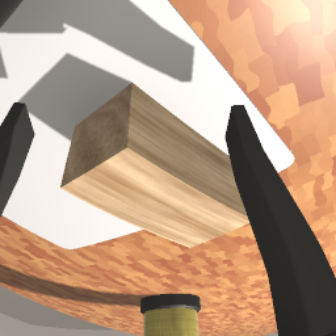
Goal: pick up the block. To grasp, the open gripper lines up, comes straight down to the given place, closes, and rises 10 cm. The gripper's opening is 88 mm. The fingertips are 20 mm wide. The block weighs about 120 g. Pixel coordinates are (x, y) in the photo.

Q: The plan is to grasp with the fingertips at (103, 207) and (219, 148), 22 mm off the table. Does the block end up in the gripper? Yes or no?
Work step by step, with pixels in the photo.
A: Way in: clear.
The fingers overlap it by 21 mm from their tips.
Width at the pads: 46 mm
Once gripped, the pads press on it head-on.
Weight: about 120 g
Center of mass: (164, 178), 2 mm horizontally from the middle of where it's gripped
The pads can hold that.
Answer: Yes
